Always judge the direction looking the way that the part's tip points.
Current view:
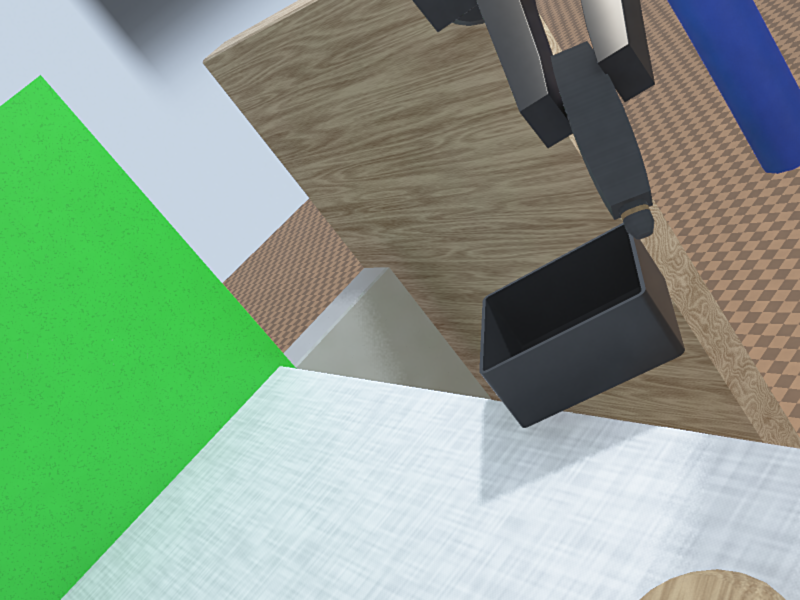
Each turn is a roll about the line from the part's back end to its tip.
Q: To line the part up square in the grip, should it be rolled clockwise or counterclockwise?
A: Clockwise
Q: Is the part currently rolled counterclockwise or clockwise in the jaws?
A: Counterclockwise
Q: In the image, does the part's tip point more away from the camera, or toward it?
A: Toward
